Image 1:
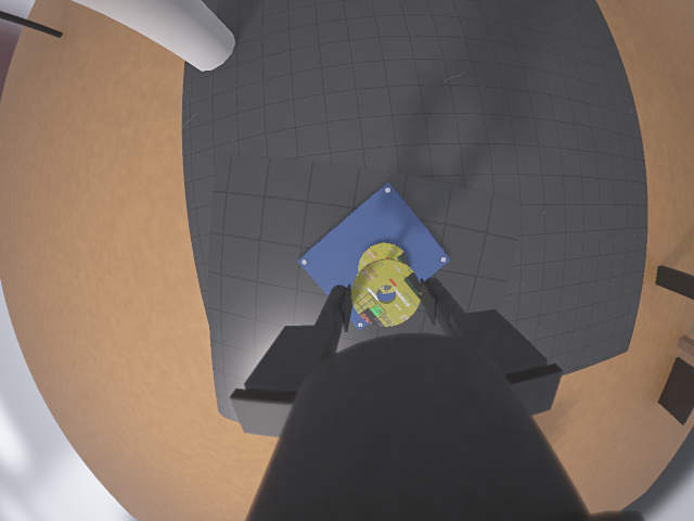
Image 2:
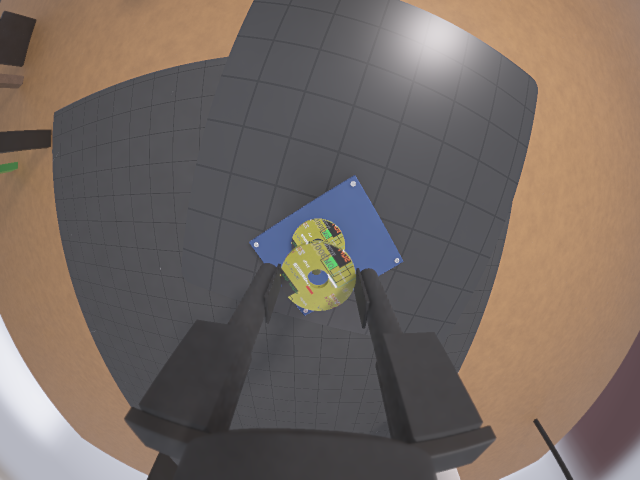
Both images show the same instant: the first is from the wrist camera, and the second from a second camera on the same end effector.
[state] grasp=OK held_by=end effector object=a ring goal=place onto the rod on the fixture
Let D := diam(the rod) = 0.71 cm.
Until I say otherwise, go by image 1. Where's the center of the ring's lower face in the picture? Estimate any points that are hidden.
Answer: (386, 292)
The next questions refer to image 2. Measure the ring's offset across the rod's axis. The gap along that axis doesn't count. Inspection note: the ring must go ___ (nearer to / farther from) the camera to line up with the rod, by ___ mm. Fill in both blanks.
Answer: Farther from, 1.5 mm
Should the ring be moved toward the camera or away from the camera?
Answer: away from the camera
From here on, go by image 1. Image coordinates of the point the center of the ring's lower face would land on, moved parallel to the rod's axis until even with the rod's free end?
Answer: (385, 287)
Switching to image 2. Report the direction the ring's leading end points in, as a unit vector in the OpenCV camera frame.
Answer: [0.02, -0.30, 0.96]
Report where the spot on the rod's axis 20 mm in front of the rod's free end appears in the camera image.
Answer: (315, 284)
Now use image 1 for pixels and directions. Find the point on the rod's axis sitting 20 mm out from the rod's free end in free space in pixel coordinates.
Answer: (388, 294)
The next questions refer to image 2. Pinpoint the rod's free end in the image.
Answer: (316, 270)
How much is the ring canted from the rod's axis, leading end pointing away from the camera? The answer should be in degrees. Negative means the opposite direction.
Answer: 0
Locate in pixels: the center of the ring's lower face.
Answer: (318, 275)
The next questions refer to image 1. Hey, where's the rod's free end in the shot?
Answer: (387, 285)
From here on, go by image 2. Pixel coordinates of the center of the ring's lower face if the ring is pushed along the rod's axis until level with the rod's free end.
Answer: (318, 269)
